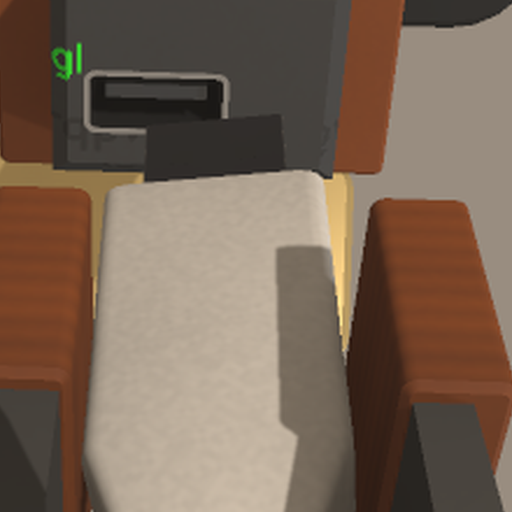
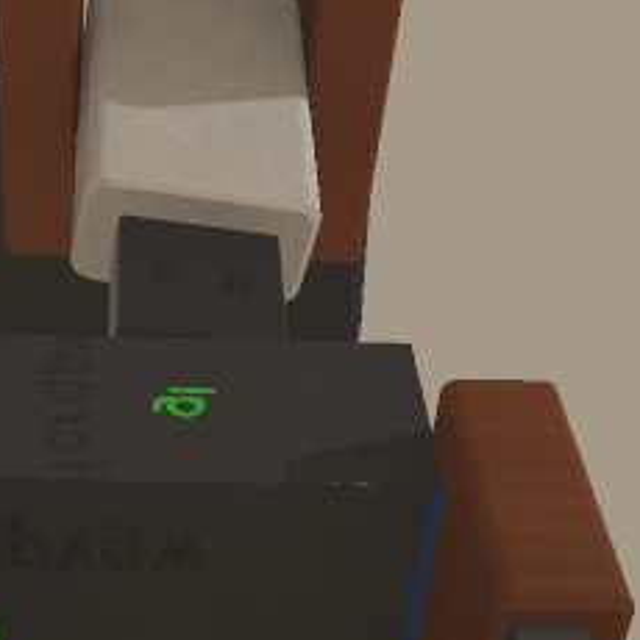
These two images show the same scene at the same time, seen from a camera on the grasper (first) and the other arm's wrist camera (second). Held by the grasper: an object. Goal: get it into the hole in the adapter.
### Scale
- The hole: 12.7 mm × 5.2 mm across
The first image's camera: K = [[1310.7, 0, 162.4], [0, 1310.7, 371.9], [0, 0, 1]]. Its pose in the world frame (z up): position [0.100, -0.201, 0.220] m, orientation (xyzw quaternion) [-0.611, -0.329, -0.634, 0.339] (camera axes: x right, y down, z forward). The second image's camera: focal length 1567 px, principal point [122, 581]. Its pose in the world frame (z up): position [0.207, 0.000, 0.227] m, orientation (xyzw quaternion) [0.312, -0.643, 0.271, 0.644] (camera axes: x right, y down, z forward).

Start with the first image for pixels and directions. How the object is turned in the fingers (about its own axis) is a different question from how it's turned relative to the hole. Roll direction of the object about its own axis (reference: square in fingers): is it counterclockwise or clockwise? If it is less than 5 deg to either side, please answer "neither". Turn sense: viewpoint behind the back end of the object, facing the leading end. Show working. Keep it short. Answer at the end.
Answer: Across its leading end, its midline runs from [148, 145] to [283, 133]
Square in the fingers, that would run from [148, 137] to [283, 141]
So it's rolled about 8° counterclockwise
Answer: counterclockwise
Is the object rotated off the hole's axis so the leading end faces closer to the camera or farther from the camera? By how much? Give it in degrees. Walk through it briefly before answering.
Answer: If it were straight, the object would be seen about 23° from end-on
It's seen about 34° from end-on
Its back end leans 34 - 23 = 11° farther from the camera, so its leading end points closer to the camera
Answer: 11 deg closer
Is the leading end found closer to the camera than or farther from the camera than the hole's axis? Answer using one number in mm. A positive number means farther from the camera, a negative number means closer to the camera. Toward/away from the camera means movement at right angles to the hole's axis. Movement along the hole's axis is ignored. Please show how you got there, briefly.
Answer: Leading end at [215, 139], hole at [156, 103]
Gap along the axis ≈ 9.3 mm
Pushed straight in, it lands at [213, 100]
Its miss has a component of 3.4 px closer to the camera
Scale that way ≈ 9.98 px/mm
Offset = 3.4 / 9.98 = 0.3 mm
Answer: -0.3
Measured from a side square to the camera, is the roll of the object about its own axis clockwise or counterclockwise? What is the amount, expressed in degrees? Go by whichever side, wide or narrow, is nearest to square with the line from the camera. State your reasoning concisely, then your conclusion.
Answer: Across its leading end, its midline runs from [148, 145] to [283, 133]
Square to the camera, that would run from [148, 141] to [283, 138]
So it's rolled about 4° counterclockwise
Answer: 4 deg counterclockwise
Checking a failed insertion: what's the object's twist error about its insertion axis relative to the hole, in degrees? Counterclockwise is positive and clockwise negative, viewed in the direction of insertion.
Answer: 8°
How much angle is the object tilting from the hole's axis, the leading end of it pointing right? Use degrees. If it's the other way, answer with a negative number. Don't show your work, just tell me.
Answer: 1
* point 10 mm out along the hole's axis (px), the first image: [153, 146]
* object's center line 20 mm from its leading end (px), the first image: [217, 283]
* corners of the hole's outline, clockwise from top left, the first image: [89, 75], [224, 79], [221, 131], [89, 127]
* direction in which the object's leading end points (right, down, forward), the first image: [0.02, -0.69, 0.72]
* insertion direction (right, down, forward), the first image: [0.01, -0.55, 0.83]
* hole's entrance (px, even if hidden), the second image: [117, 427]
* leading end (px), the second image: [197, 357]
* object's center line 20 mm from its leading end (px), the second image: [192, 180]
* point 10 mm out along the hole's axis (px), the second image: [119, 343]
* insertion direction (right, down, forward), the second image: [-0.01, 0.66, -0.75]
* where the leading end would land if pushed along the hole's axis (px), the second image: [201, 436]
